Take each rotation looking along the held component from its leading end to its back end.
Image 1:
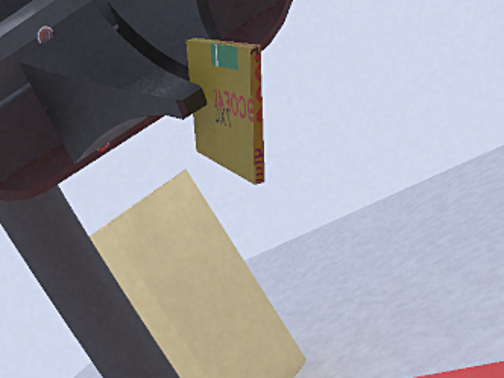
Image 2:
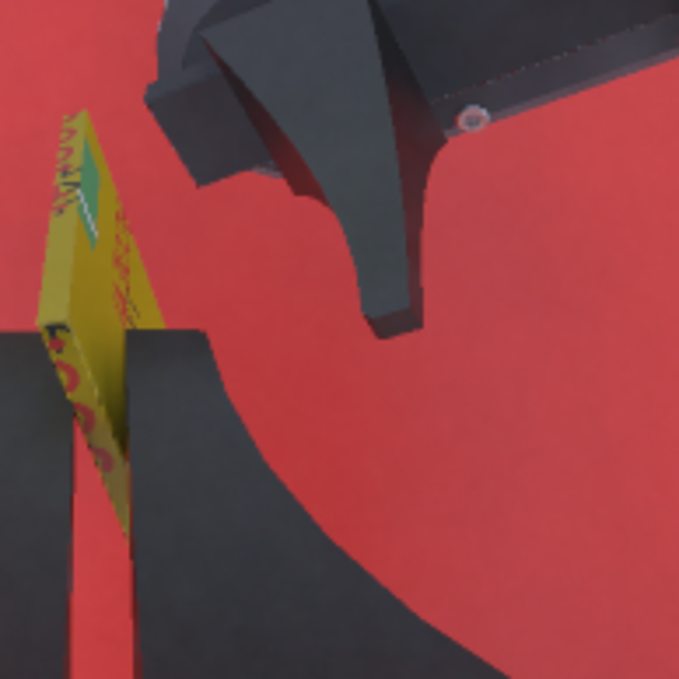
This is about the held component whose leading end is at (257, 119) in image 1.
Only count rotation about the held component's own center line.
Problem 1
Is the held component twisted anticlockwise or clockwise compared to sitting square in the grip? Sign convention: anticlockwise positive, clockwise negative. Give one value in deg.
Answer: -18

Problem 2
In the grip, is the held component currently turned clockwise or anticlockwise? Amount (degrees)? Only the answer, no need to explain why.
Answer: clockwise, 18 degrees
